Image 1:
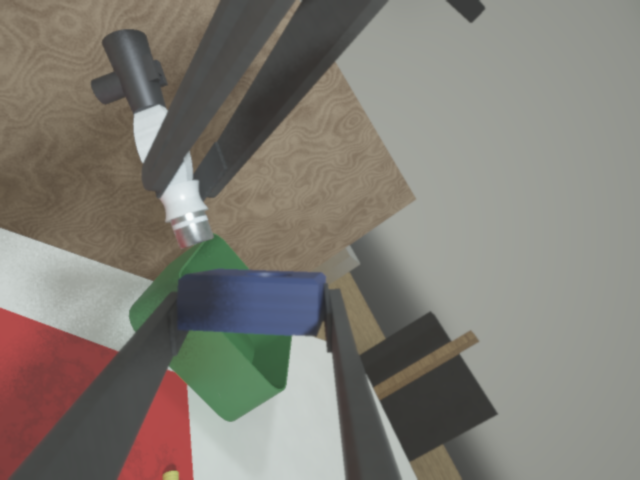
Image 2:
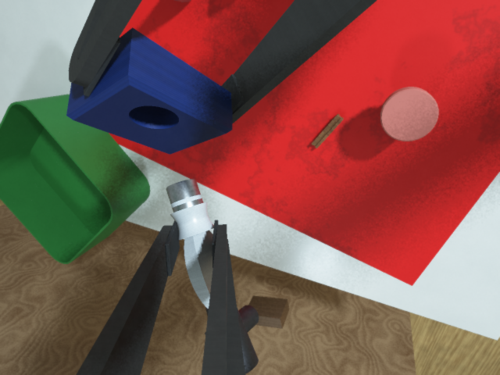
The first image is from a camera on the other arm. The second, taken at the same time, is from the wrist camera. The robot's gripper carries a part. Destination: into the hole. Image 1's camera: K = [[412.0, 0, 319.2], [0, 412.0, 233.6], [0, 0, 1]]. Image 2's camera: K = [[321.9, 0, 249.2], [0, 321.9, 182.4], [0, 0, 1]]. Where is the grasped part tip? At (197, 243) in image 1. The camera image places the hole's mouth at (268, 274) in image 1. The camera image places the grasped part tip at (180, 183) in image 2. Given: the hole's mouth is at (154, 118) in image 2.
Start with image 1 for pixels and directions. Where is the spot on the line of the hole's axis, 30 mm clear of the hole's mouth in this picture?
(271, 178)

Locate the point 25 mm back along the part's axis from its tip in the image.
(174, 180)

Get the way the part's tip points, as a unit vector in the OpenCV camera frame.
[0.32, 0.95, 0.06]

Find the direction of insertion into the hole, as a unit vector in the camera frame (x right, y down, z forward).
[-0.03, 1.00, -0.03]

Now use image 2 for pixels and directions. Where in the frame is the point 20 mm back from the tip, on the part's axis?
(195, 228)

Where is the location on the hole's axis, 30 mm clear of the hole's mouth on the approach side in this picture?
(148, 213)

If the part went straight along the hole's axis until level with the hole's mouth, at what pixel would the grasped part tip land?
(181, 163)

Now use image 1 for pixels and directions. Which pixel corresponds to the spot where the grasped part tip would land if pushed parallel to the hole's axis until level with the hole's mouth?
(196, 266)

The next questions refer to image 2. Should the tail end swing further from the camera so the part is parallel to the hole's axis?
No

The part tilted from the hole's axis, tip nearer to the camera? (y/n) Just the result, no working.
Yes

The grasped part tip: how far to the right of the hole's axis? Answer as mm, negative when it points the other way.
+10.2

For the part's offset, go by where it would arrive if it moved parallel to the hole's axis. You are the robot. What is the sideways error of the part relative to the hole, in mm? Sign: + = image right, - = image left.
+10.2 mm

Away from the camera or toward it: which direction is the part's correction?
Toward the camera.

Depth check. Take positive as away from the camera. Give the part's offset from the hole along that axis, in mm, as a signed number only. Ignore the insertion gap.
+39.8

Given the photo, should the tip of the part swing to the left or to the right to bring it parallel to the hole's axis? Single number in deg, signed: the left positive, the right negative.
-20
